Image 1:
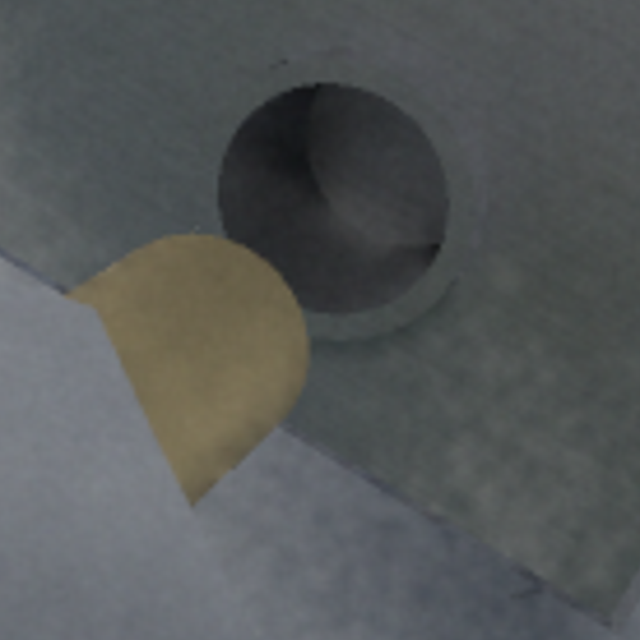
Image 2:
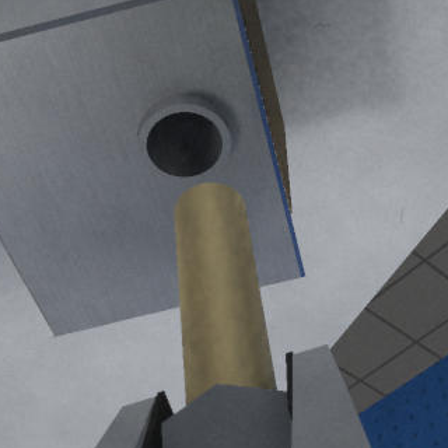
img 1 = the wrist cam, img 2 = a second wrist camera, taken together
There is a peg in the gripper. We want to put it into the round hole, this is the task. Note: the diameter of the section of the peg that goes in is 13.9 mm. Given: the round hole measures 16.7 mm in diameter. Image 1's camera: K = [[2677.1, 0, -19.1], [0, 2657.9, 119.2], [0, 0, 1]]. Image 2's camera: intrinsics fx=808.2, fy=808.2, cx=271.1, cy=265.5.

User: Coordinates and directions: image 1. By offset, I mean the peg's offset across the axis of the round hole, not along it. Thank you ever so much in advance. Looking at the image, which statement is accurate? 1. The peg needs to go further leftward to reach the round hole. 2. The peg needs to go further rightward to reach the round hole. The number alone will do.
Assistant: 2

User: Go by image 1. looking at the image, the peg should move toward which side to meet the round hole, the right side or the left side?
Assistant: the right side

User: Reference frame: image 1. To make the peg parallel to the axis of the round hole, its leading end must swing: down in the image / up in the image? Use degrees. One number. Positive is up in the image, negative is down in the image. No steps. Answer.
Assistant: 0

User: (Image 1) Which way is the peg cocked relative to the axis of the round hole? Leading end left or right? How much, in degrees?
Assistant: 0 degrees

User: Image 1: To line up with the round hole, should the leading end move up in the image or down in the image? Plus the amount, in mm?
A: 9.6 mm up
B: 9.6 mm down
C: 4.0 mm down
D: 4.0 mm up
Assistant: D

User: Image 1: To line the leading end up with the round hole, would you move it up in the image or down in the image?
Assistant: Up
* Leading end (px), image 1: x=199, y=343
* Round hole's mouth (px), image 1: x=331, y=199
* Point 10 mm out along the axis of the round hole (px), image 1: x=292, y=227
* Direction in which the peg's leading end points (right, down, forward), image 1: [0.38, -0.16, 0.91]
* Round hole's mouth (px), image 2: x=184, y=145
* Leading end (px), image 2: x=210, y=212
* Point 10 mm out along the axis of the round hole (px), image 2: x=186, y=170
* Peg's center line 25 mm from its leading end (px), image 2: x=220, y=300
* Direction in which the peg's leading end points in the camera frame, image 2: [-0.13, -0.65, 0.75]
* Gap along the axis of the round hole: 27.2 mm
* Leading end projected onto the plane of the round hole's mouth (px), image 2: x=201, y=138
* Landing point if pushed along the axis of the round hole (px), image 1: x=315, y=253
